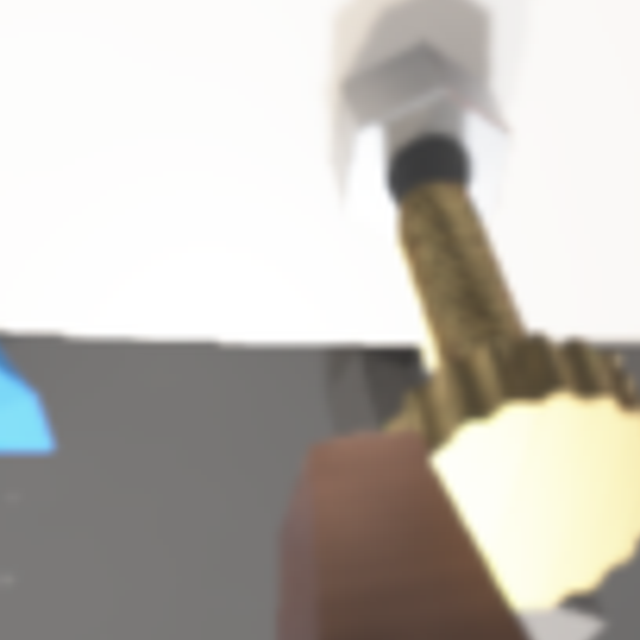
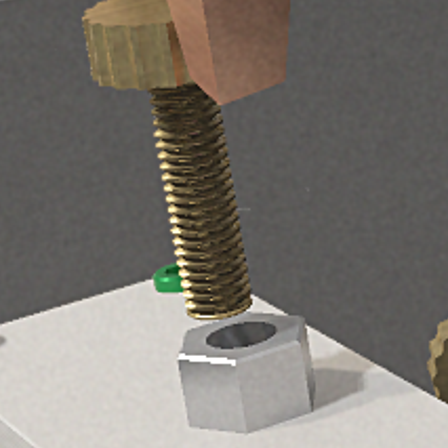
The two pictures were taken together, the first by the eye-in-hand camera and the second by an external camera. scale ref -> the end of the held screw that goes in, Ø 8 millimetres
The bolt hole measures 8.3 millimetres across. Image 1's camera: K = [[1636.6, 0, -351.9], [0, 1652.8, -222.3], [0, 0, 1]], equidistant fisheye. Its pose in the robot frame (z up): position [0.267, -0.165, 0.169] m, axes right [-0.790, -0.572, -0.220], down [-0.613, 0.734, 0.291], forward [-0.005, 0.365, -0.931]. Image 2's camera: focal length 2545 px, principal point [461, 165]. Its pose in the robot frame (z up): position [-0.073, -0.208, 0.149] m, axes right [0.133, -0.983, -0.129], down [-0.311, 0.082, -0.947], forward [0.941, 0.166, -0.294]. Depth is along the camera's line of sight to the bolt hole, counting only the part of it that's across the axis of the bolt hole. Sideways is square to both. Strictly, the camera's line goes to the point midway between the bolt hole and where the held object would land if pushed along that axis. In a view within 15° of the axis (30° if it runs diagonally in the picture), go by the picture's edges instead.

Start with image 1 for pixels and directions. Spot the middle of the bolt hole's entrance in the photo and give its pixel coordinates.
[428, 175]
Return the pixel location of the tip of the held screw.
[433, 220]
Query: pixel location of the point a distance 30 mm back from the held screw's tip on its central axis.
[512, 450]
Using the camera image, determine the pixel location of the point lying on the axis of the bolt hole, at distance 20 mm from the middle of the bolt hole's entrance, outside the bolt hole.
[479, 310]
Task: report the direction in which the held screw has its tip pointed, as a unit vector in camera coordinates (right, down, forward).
[0.22, -0.29, 0.93]
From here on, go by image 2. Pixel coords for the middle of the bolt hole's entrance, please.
[241, 335]
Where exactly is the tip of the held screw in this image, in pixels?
[219, 308]
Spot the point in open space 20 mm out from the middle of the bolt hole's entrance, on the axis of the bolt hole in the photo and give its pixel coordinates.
[213, 171]
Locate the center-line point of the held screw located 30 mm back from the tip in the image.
[177, 58]
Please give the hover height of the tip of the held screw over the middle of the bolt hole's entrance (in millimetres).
3.9 mm
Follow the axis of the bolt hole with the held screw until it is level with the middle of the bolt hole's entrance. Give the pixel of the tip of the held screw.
[225, 340]
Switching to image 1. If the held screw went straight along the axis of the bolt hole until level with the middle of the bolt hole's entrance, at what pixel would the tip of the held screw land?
[425, 196]
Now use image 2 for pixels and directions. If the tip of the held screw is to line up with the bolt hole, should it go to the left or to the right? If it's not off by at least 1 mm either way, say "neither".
Right
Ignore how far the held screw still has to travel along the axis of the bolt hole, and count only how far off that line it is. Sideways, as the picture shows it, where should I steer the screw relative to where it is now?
Further right
